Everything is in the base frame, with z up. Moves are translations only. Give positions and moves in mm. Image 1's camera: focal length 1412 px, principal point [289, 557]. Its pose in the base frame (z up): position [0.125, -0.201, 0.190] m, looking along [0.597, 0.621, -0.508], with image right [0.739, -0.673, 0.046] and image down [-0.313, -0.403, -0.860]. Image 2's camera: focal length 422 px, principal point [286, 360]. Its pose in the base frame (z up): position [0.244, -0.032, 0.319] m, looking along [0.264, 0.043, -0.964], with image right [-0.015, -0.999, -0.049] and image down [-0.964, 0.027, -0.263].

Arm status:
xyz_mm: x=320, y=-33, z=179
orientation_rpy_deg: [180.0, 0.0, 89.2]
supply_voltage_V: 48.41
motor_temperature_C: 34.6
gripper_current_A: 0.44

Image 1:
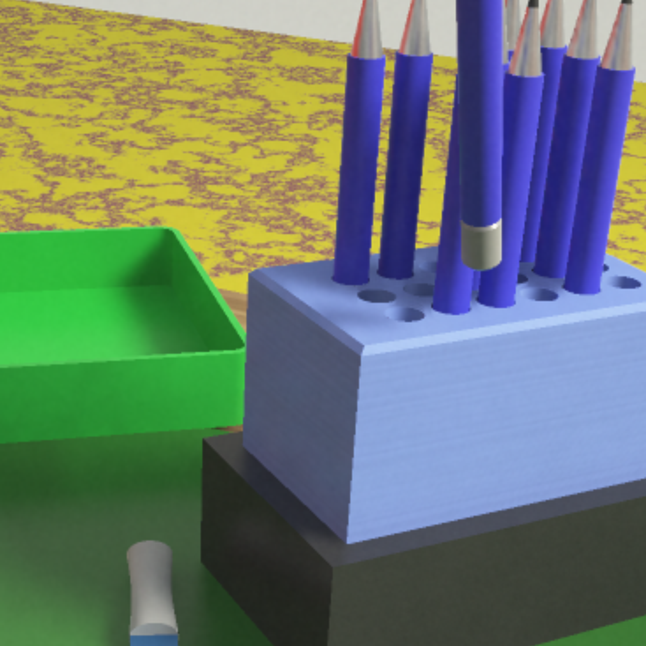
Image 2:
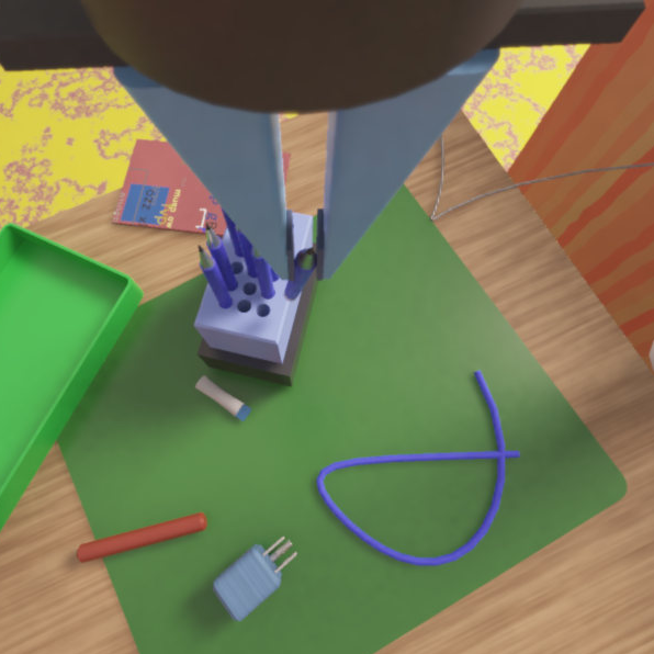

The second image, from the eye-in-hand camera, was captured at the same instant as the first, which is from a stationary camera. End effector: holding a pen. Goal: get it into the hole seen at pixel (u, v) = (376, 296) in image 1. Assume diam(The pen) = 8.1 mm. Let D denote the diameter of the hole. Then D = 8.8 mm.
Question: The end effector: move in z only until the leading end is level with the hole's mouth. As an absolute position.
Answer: x=320, y=-33, z=163
